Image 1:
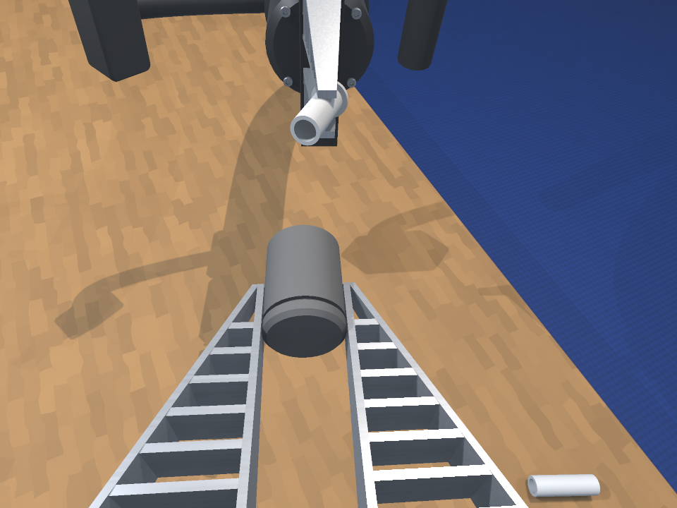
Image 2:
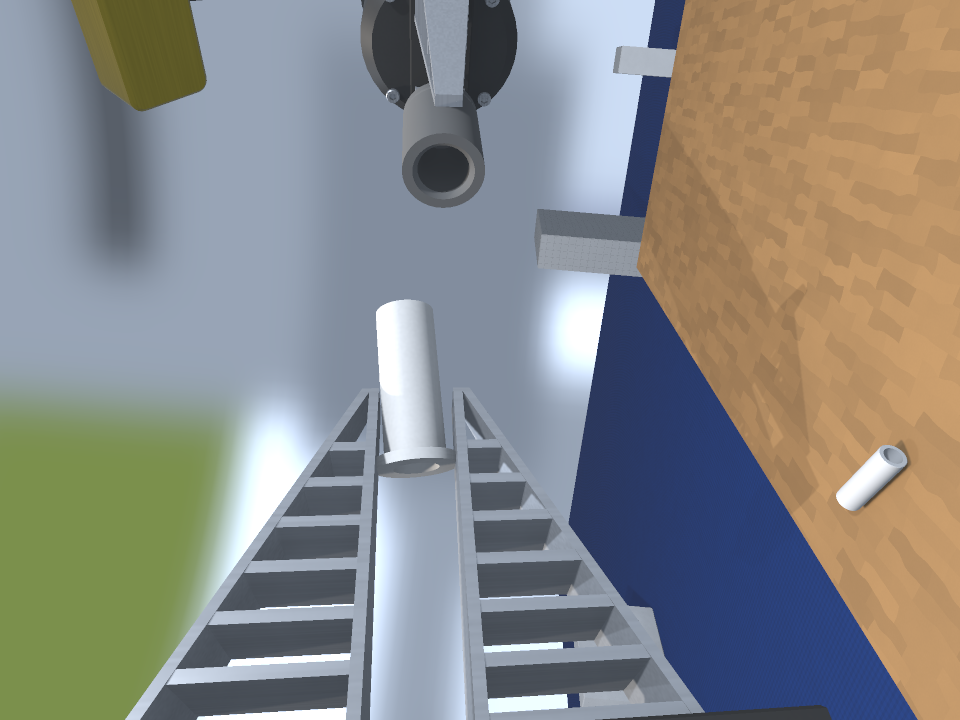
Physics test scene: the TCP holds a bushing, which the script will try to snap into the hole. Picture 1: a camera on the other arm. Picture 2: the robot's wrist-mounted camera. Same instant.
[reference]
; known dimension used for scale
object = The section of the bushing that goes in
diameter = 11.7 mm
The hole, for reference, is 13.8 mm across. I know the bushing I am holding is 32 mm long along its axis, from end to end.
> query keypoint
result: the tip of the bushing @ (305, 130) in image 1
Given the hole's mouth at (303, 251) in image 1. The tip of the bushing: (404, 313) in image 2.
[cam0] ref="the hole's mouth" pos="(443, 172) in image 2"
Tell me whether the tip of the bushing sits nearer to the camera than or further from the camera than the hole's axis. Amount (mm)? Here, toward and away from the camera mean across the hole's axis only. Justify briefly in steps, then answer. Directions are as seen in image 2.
Image 2: tip at (404, 313), hole at (443, 172)
Image 1: tip at (305, 130), hole at (303, 251)
Let g be the gap along the axis, d the offset away from image 2's camera, and s the offset to the right in image 2
s ≈ -9.8 mm
In image 2 it looks 27.3 mm out along the axis: 0.51 g + 0.86 d + 0.05 s = 27.3
In image 1 it looks 44.6 mm out along the axis: 0.72 g - 0.02 d - 0.7 s = 44.6
Solving: g = 52.5 mm, d = 1.2 mm
So: further, 1.2 mm
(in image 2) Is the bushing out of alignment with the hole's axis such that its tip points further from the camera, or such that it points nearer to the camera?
nearer
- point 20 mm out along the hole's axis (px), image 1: (302, 208)
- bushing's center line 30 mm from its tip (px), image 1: (328, 100)
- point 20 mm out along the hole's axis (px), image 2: (446, 216)
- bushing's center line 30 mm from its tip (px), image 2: (415, 455)
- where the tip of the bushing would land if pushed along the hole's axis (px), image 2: (406, 175)
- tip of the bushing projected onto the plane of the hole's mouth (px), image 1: (307, 227)
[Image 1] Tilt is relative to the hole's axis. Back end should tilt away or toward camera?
toward
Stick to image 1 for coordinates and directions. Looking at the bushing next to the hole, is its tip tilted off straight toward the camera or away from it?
Its tip is tilted off toward the camera.
